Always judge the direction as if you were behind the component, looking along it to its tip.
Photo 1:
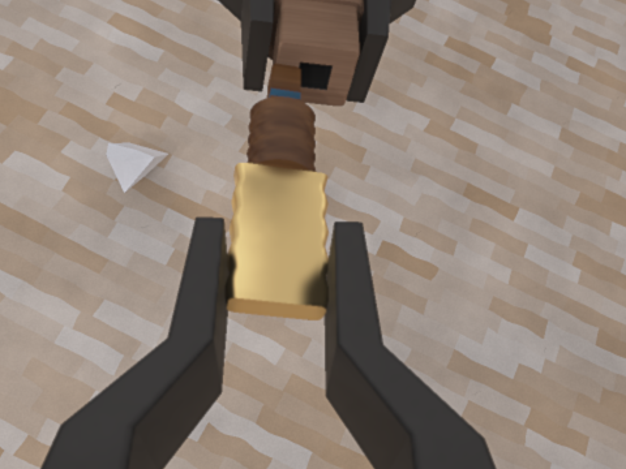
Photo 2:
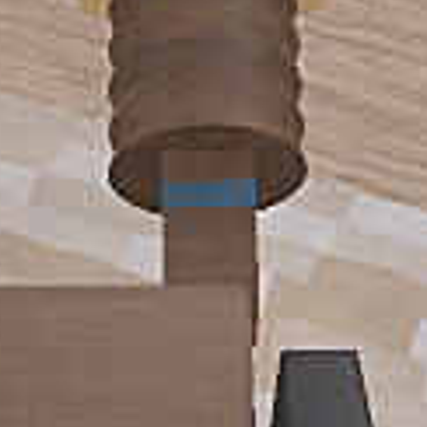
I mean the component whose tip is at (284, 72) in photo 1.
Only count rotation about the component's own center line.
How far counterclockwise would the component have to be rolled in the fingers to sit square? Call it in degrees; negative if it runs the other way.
9
